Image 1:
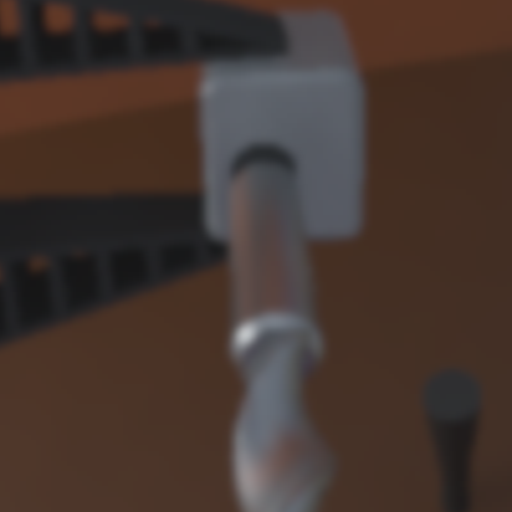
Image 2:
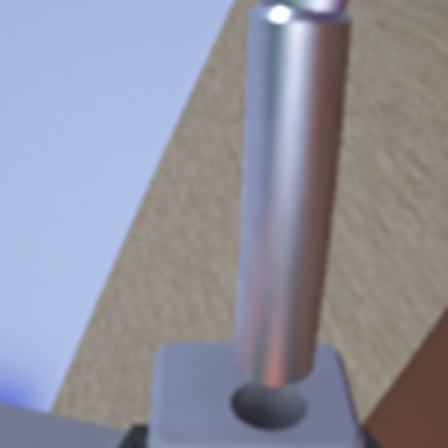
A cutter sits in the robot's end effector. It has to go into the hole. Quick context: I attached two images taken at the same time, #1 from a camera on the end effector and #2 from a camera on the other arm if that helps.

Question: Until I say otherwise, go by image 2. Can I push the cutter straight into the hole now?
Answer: Yes. It's lined up and straight, so push it straight in.
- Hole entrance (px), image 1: (263,174)
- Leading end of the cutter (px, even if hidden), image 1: (265,191)
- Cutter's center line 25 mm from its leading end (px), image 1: (270,255)
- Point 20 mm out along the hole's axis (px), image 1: (267,220)
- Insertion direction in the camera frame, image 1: [0.05, -0.50, 0.86]
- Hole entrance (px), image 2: (269,404)
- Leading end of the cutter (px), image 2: (273,367)
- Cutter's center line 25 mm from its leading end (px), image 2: (286,227)
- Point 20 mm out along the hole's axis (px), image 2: (279,304)
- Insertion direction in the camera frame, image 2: [0.00, 0.84, 0.55]
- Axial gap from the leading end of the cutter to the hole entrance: 8.0 mm
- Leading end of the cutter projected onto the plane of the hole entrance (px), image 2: (269,404)
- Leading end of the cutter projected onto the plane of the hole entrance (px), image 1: (263,174)
